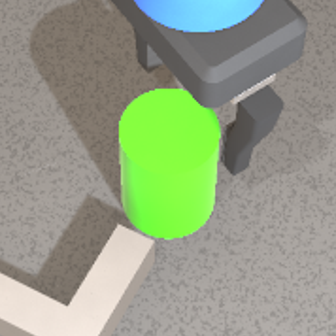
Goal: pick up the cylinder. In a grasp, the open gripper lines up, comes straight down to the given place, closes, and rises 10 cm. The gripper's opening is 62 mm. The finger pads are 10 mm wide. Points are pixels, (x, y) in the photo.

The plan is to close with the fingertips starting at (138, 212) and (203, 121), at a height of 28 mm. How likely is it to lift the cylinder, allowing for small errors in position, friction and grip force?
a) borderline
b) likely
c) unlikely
b
